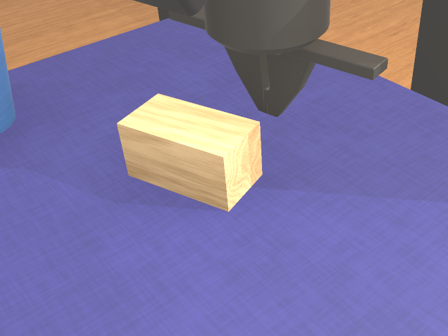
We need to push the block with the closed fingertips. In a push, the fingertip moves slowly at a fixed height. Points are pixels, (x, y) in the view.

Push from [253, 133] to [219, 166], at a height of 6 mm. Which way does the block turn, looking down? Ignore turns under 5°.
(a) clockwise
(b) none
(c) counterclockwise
a
